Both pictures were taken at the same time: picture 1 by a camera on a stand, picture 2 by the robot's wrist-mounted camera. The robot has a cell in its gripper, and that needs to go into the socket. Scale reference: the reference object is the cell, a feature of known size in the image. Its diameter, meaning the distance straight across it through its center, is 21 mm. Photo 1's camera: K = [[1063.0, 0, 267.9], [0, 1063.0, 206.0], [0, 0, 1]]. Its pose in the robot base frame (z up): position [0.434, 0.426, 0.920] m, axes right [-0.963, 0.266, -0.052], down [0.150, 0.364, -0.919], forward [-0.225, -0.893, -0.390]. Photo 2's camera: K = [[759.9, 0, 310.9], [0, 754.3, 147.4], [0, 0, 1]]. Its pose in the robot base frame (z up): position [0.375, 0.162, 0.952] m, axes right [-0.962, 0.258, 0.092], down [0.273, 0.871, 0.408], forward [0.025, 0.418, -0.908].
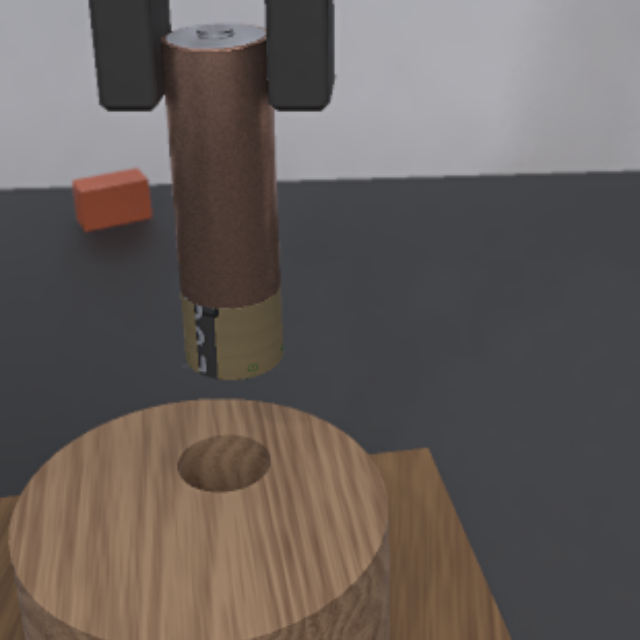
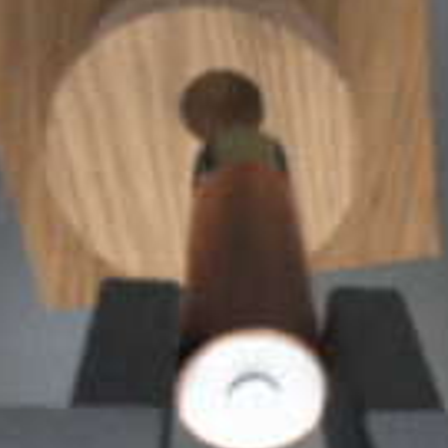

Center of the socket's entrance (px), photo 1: (224, 462)
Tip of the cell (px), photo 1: (234, 354)
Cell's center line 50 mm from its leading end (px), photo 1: (221, 134)
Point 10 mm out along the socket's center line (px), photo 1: (221, 425)
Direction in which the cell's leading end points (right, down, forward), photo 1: [0.04, 0.92, 0.39]
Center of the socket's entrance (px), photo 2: (222, 109)
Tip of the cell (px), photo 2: (241, 170)
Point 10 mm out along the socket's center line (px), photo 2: (222, 124)
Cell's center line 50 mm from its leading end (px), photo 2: (248, 306)
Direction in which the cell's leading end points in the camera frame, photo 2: [-0.11, -0.41, 0.91]
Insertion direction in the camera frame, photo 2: [-0.09, -0.41, 0.91]
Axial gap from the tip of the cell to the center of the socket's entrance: 30.0 mm
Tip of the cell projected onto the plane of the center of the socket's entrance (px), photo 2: (240, 119)
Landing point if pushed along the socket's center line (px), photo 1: (243, 469)

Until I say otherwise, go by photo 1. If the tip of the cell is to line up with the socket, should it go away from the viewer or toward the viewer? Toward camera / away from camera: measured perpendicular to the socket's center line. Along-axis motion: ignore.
Away

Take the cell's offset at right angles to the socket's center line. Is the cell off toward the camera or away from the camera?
toward the camera
